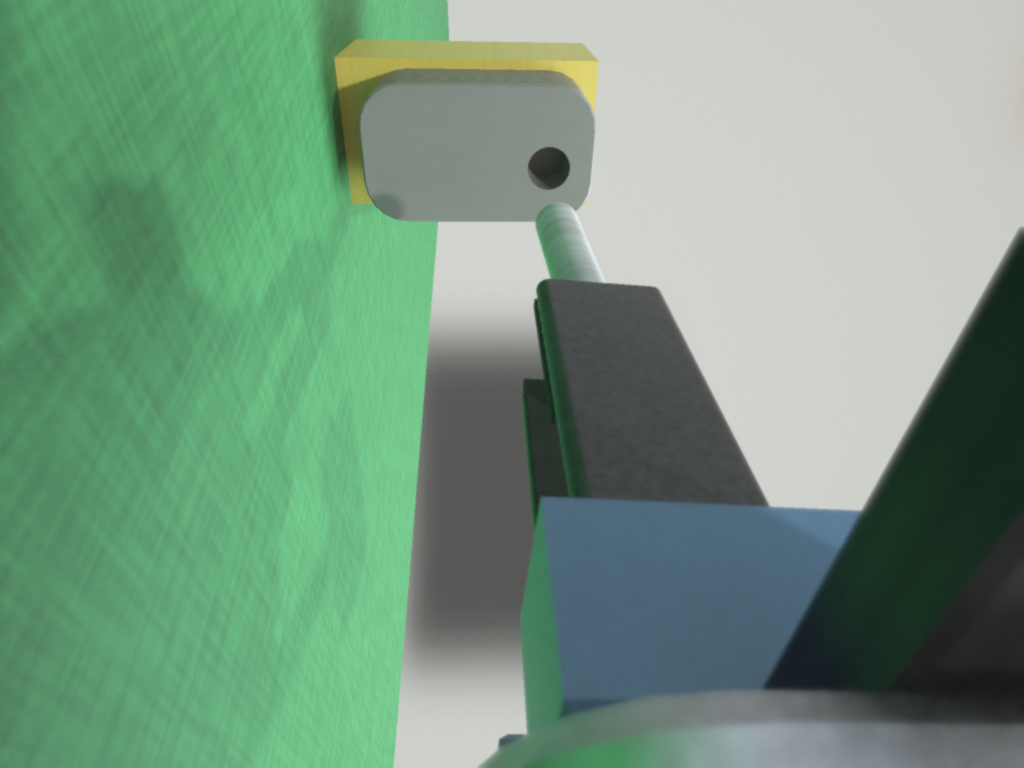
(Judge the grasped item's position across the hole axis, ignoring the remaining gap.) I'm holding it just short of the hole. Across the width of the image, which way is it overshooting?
To the left.
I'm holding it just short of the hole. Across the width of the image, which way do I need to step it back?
To the right.
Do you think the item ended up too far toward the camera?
Yes
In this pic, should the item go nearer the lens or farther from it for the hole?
Farther
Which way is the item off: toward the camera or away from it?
Toward the camera, 3.6 mm.
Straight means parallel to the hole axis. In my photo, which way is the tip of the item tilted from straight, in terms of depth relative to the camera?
Toward the camera
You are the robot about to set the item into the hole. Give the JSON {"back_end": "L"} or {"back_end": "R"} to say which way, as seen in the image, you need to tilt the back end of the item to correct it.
{"back_end": "L"}
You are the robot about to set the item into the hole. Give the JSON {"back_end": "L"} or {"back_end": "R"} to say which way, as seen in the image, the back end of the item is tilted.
{"back_end": "R"}
